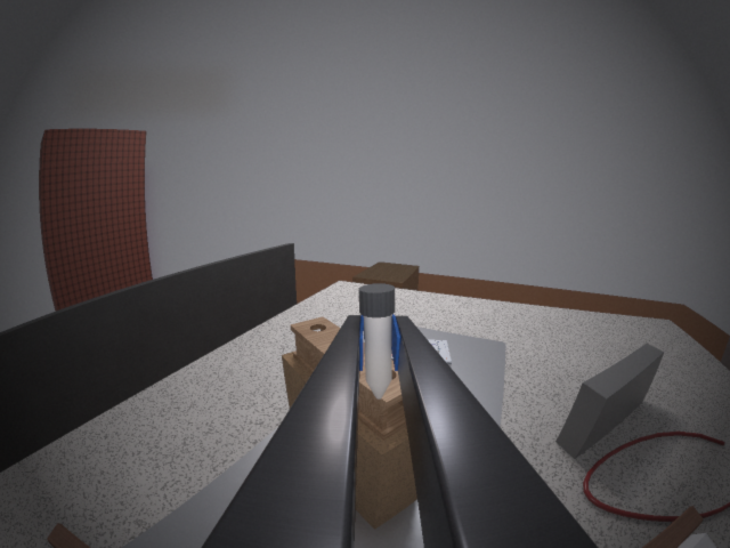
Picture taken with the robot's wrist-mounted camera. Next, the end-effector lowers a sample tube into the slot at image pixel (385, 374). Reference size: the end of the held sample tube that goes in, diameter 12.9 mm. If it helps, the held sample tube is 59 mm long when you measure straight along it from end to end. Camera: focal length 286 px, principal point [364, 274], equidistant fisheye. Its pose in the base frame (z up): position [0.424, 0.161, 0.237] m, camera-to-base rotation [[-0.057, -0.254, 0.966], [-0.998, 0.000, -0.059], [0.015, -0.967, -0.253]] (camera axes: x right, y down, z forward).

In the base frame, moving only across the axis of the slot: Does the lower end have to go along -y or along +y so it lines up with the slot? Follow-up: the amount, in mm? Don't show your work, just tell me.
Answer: -y, 7 mm
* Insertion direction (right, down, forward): [-0.01, 0.97, 0.25]
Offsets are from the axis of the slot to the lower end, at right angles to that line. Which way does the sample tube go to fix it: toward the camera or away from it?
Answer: Away from the camera, 27 mm.
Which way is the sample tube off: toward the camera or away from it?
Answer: Toward the camera, 27 mm.
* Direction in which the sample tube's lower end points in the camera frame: [0.03, 0.98, 0.21]
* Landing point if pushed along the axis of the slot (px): [378, 402]
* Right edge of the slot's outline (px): [396, 374]
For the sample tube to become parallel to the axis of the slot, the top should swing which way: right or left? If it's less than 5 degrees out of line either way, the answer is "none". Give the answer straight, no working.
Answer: none
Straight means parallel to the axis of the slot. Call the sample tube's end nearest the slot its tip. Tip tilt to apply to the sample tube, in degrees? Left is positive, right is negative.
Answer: +3°
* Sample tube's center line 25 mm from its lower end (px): [378, 356]
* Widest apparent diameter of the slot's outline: 22 px
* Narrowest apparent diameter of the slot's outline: 12 px
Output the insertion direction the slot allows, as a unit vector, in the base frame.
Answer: [0.00, 0.00, -1.00]
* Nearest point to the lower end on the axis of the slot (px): [385, 370]
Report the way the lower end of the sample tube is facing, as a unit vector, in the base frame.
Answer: [-0.05, -0.05, -1.00]
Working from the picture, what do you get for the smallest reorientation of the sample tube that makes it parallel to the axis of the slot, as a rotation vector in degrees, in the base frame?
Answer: [3, -3, 0]
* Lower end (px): [378, 397]
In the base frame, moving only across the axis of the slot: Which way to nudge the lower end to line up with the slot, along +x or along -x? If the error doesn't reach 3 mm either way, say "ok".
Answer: +x
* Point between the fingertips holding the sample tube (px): [377, 329]
